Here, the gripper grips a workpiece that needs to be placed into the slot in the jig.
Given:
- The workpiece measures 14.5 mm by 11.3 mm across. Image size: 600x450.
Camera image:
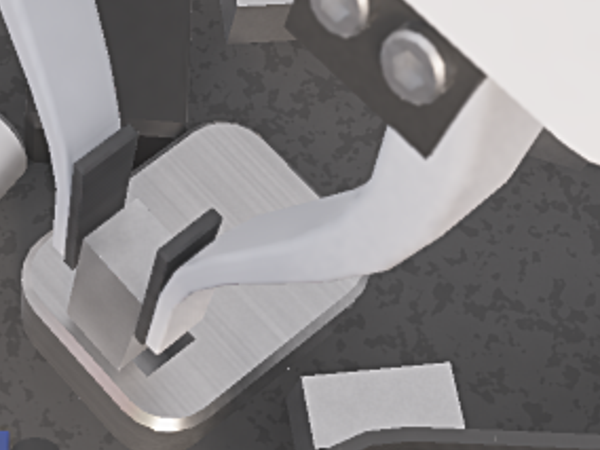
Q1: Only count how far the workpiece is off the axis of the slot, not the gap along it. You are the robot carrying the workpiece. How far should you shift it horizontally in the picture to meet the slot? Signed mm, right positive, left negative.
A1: +5.5 mm
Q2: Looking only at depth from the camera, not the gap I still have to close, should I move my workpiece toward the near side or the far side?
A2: Toward the far side.
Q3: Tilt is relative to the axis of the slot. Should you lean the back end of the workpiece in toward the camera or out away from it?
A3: away
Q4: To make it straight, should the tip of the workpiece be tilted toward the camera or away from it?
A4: The tip should be tilted 2° toward the camera.
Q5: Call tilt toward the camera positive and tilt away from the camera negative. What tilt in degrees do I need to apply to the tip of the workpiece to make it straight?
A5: +2°
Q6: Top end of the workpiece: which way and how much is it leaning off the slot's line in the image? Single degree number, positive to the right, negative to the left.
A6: 3°
